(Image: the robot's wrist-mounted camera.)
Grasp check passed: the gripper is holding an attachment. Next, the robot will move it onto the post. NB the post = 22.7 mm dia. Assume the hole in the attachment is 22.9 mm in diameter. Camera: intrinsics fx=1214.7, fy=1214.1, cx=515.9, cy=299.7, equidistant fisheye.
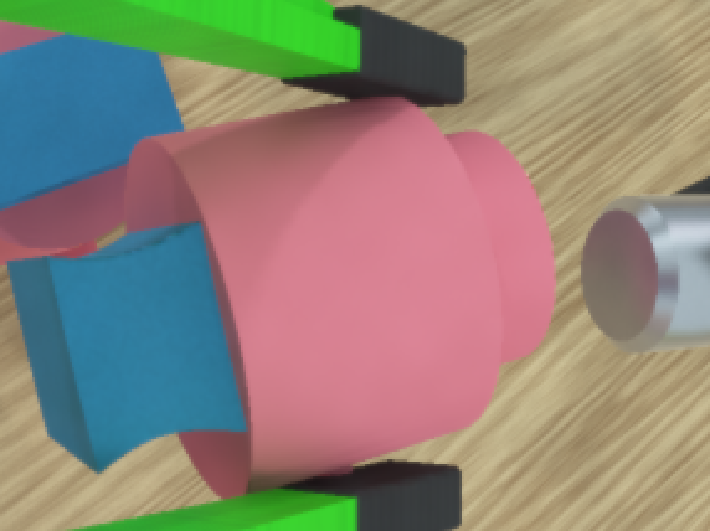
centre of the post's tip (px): (617, 275)
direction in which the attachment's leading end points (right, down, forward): [0.84, -0.23, 0.50]
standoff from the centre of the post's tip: 18 mm
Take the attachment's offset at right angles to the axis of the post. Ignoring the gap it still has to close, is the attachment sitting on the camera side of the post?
No
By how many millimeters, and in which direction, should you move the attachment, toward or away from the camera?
4 mm toward the camera
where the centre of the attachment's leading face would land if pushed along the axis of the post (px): (599, 241)
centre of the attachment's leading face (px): (489, 245)
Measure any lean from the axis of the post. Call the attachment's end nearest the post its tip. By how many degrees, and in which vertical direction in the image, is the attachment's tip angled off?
10° up
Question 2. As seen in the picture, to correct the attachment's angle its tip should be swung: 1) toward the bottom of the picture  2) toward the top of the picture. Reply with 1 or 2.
1
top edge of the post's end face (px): (614, 210)
